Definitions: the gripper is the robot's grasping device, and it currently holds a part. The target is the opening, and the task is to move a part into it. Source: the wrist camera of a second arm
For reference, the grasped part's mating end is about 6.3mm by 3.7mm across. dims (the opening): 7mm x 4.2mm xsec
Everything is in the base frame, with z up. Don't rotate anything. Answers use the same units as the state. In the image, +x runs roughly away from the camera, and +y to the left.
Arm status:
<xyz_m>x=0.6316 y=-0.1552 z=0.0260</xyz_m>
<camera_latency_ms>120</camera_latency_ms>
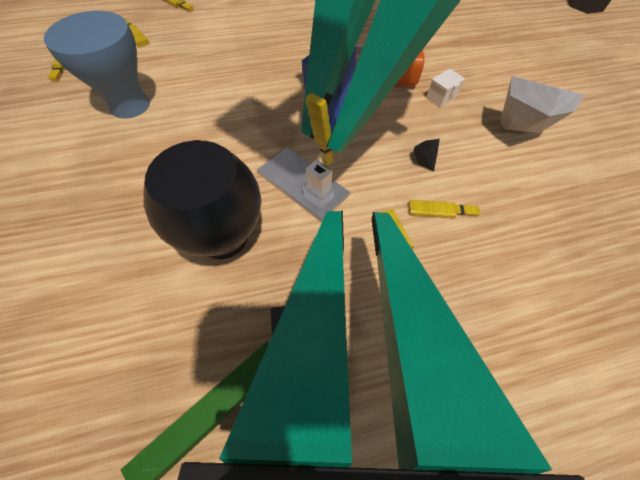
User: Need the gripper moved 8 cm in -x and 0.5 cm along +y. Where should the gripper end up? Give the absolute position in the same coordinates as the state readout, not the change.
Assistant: x=0.5516 y=-0.1502 z=0.0260
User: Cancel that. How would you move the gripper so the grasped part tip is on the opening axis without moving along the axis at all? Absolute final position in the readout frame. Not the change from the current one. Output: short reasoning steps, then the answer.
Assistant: Now at x=0.6316 y=-0.1552 z=0.0260
Move by x=-0.0057 y=0.0036 z=0.0000
x: 0.6316 - 0.0057 = 0.6259
y: -0.1552 + 0.0036 = -0.1516
z: 0.0260 + 0.0000 = 0.0260
Answer: x=0.6259 y=-0.1516 z=0.0260
